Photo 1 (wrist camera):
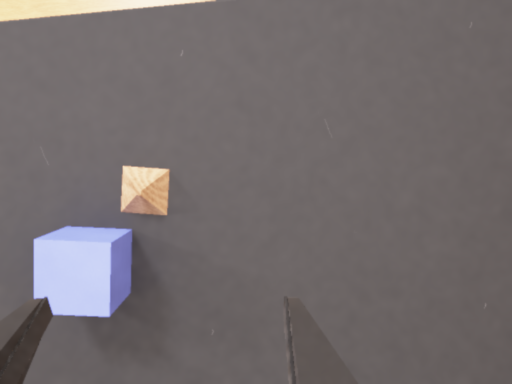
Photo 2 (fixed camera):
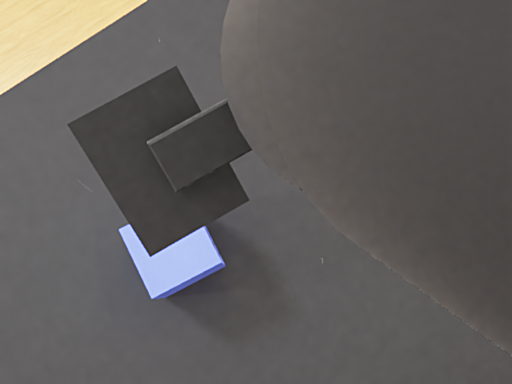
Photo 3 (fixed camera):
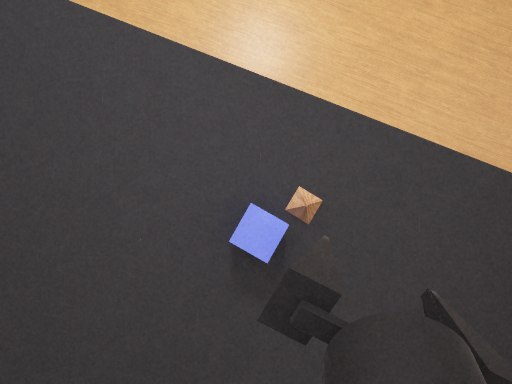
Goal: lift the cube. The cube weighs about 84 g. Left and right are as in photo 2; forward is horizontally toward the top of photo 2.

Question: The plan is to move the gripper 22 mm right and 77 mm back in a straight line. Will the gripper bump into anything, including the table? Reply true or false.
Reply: false
